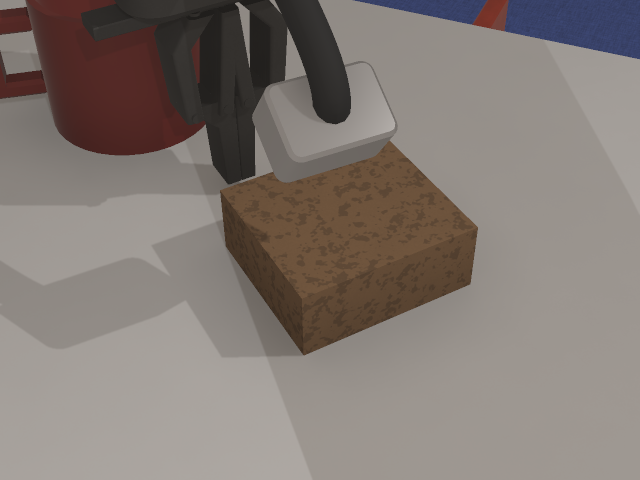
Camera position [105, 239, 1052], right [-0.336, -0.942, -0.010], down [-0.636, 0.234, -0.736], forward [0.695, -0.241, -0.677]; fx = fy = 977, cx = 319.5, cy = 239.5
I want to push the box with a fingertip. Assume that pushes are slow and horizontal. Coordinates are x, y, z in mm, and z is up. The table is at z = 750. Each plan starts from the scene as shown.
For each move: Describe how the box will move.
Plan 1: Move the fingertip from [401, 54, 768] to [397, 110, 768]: It slides along with almost no turn.
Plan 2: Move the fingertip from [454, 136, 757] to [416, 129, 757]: It slides along with almost no turn.
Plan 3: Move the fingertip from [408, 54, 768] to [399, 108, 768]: It slides along with almost no turn.
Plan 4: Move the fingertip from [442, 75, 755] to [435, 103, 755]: It slides, and turns counterclockwise by about 15° (seen from above).
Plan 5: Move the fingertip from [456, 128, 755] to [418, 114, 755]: It slides, and turns clockwise by about 5° (seen from above).
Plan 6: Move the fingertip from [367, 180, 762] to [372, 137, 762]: It slides, and turns counterclockwise by about 15° (seen from above).
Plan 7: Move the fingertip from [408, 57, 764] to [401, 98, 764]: It slides along with almost no turn.
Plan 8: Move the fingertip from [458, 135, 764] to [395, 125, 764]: It slides along with almost no turn.
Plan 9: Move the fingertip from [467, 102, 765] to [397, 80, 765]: It slides, and turns clockwise by about 40° (seen from above).
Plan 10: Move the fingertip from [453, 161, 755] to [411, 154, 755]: It slides, and turns counterclockwise by about 15° (seen from above).
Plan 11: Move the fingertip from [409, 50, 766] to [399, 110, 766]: It slides along with almost no turn.
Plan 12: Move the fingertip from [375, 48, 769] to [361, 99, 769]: It slides, and turns clockwise by about 20° (seen from above).
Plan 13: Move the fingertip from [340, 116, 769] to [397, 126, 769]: It slides along with almost no turn.
